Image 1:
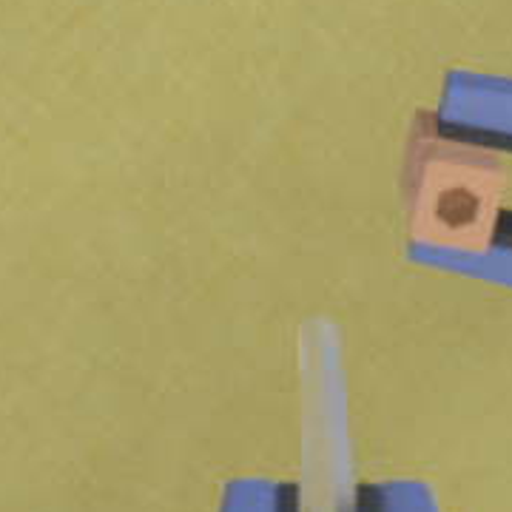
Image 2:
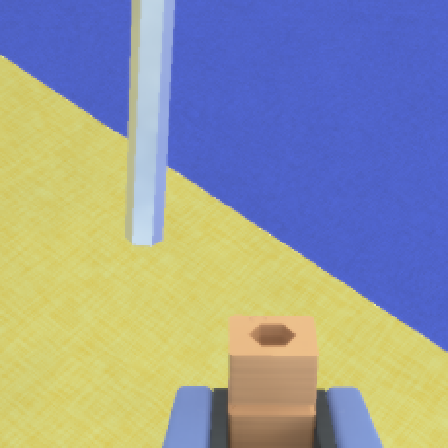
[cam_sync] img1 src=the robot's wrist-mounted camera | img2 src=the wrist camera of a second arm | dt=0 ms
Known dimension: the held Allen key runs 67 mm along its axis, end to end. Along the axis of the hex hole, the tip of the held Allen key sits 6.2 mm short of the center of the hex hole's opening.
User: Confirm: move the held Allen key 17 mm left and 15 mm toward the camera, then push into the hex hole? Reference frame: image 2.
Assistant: No. That move goes the wrong way. Tilt the held Allen key's back end 4.4° left, pivoting on its tip. Move the held Allen key 17 mm right and 15 mm toward the camera. Then push it straight in.
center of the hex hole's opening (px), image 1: [457, 207]
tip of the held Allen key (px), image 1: [317, 332]
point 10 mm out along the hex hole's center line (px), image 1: [466, 237]
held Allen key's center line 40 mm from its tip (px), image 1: [327, 490]
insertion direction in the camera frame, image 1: [-0.01, -0.46, 0.89]
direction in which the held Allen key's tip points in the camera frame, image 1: [-0.03, -0.39, 0.92]
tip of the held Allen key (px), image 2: [143, 240]
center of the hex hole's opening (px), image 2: [272, 334]
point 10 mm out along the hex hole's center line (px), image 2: [275, 262]
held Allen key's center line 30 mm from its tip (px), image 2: [153, 12]
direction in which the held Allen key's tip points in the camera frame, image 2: [-0.10, 0.88, 0.46]
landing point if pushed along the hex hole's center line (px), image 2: [145, 281]
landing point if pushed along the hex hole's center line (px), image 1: [317, 311]

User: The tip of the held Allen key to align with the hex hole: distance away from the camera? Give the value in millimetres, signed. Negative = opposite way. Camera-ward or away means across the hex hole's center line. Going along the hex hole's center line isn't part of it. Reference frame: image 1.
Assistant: -12
